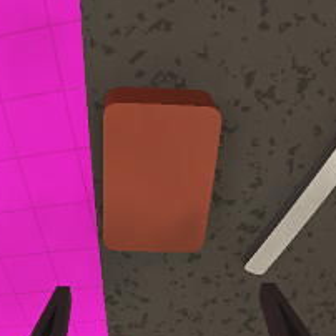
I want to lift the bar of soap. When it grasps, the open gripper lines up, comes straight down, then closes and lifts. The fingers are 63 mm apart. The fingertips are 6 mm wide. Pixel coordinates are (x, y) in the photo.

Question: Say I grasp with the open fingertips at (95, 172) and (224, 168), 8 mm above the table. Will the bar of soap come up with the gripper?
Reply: Yes
